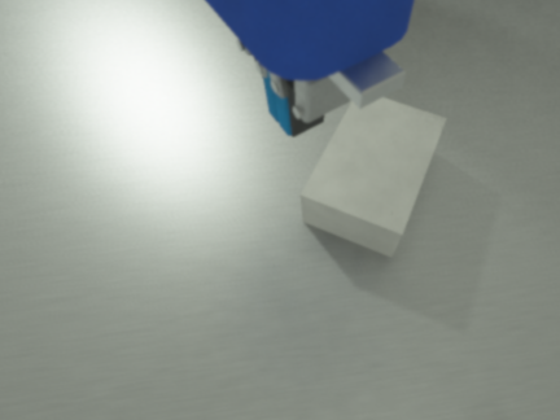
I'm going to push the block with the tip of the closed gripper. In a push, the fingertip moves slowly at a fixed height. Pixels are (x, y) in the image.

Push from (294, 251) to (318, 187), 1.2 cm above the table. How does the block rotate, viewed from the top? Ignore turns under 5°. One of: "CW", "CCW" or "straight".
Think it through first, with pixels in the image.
In the image, it goes mostly up.
The center of mass is at (374, 170). Projected to the push's height, it's at (373, 174).
The push's line passes left of the center of mass.
Pushing up, left of the center of mass, turns it clockwise.
Answer: CW
